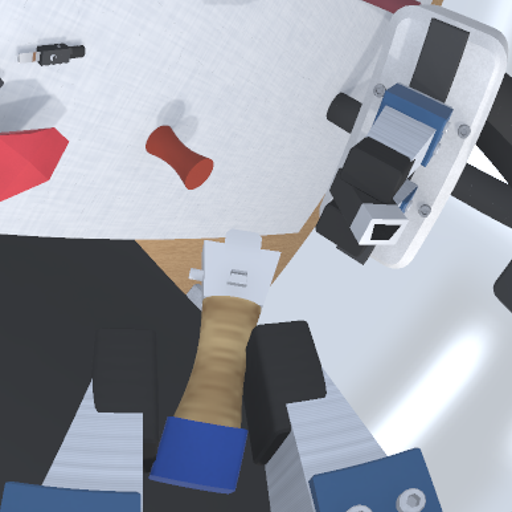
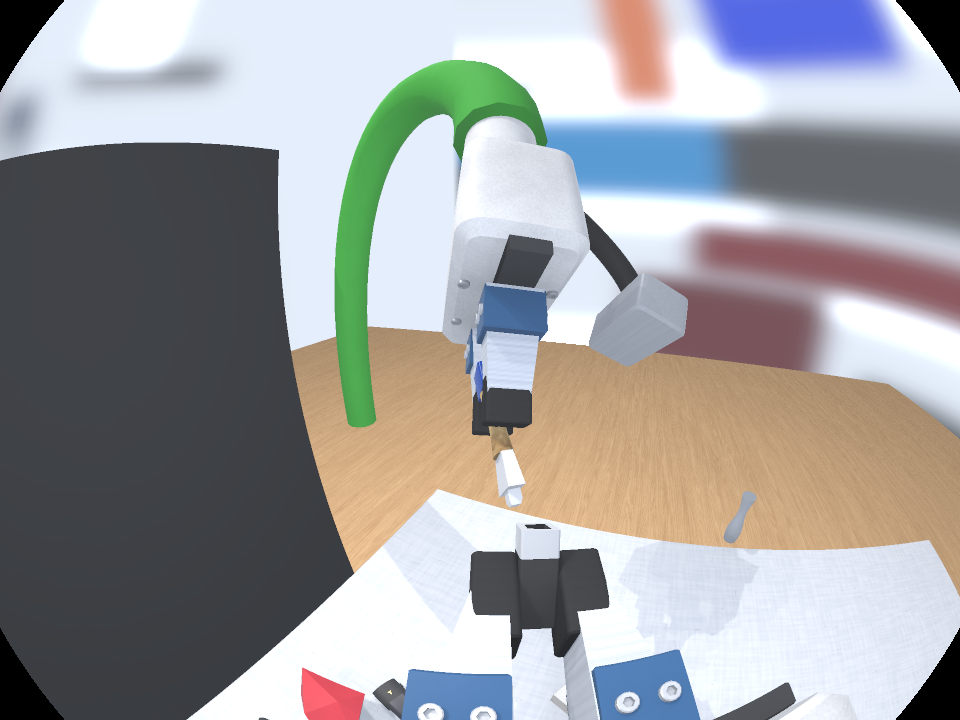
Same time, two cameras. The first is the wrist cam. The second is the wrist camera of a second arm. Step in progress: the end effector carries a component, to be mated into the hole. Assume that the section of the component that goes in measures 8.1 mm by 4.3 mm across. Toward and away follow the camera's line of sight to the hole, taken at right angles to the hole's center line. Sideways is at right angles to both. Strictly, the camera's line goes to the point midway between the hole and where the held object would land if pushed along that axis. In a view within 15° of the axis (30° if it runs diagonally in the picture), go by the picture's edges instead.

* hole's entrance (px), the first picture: [384, 232]
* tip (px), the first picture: [243, 235]
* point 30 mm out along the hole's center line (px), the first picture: [434, 317]
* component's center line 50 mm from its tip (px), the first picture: [199, 451]
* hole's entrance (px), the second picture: [536, 526]
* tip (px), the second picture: [514, 505]
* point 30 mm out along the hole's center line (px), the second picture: [538, 402]
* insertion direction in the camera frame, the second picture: [-0.04, 0.94, -0.34]
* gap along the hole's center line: 1.8 mm
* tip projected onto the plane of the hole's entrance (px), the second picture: [514, 510]
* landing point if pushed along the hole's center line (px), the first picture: [242, 229]
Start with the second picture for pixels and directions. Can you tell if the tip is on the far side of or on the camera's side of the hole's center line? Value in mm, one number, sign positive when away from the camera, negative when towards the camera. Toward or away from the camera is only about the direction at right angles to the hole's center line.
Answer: 39.7
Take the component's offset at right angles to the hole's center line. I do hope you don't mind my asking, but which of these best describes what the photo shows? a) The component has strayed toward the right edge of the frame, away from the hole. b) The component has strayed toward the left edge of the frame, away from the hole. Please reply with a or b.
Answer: b
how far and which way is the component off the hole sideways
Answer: 6.3 mm left
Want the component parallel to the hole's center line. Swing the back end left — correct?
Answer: no
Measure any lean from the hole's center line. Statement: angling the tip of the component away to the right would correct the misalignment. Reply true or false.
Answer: false
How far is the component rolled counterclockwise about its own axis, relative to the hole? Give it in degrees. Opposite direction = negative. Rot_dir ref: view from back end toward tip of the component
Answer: 9
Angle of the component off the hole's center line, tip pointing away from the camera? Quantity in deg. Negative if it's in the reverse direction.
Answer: -12
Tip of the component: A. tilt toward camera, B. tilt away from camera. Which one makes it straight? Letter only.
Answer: B
